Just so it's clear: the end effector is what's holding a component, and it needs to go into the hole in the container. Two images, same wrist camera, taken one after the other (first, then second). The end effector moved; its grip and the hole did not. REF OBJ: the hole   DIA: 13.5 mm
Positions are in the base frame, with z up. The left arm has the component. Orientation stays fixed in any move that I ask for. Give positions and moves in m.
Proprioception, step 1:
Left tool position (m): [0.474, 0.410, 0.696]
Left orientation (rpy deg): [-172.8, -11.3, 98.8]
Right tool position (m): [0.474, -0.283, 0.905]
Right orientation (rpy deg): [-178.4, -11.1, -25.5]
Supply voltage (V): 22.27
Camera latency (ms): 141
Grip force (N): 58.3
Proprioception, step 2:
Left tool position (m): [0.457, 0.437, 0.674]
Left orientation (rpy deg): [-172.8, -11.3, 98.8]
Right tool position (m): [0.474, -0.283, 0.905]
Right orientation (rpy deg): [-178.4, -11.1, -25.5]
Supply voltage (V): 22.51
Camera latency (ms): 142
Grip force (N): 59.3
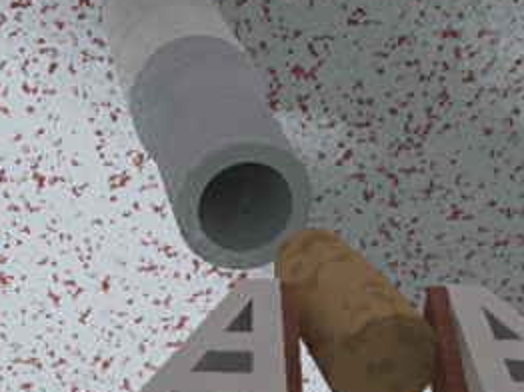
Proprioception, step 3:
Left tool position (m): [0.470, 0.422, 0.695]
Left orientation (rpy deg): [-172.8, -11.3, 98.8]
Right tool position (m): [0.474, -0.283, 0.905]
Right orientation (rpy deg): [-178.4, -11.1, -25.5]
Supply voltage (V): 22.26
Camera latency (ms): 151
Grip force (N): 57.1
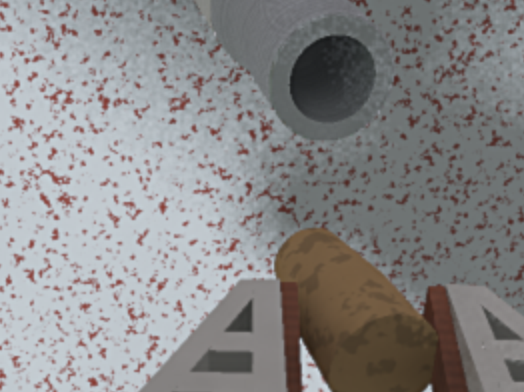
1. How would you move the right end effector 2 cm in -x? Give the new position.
[0.454, -0.283, 0.905]
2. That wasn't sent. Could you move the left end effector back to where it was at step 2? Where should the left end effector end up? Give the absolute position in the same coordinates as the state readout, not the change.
[0.457, 0.437, 0.674]
